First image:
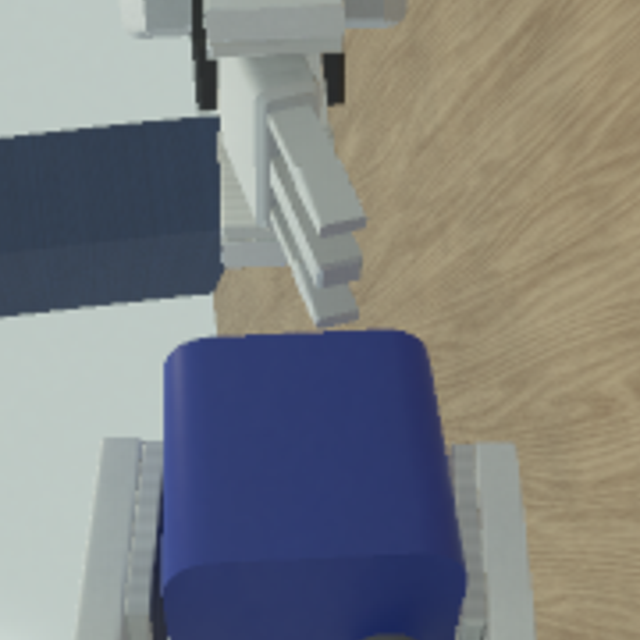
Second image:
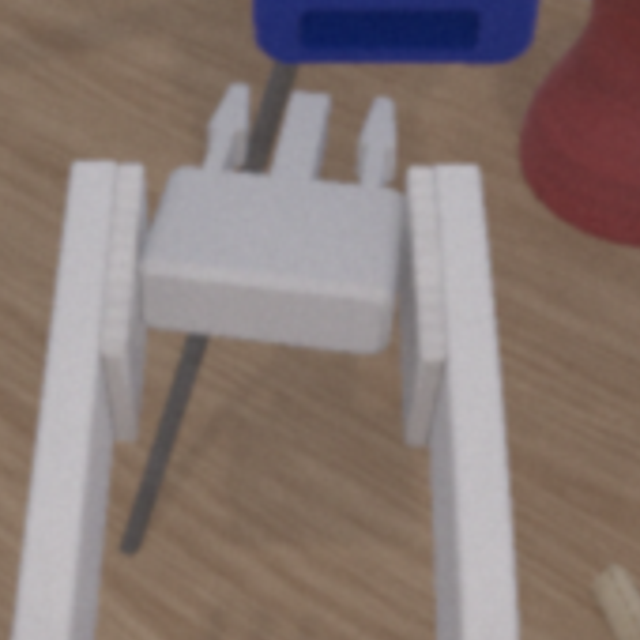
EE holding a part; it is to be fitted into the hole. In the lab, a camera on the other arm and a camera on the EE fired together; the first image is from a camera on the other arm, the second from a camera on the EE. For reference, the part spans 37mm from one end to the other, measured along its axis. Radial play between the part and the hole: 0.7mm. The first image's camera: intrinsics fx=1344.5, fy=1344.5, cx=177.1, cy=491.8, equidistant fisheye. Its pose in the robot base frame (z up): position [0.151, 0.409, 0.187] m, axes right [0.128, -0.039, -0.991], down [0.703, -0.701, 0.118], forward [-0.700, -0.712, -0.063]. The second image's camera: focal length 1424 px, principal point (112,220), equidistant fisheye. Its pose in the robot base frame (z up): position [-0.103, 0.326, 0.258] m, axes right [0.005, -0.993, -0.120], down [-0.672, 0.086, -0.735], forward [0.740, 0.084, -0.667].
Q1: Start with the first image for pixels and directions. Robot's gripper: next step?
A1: Tilt the part's rear end 13 degrees to the right and 10 degrees further from the camera, pivoting on its leading end. Move the part 10 mm further from the camera. Then guide it straight in.
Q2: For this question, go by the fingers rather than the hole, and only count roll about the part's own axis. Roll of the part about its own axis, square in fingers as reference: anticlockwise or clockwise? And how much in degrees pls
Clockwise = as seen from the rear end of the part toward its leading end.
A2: clockwise, 1 degree
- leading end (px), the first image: (340,275)
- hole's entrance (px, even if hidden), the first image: (358,429)
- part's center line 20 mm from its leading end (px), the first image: (288,159)
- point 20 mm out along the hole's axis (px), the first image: (343,309)
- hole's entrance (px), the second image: (389,30)
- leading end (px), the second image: (311,111)
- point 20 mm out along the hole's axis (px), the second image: (399,147)
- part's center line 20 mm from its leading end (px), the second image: (286,209)
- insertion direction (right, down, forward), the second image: [0.08, -0.76, 0.64]
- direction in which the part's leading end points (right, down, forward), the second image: [0.24, -0.58, 0.78]
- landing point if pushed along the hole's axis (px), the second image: (309,24)
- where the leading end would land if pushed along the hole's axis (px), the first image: (353,367)
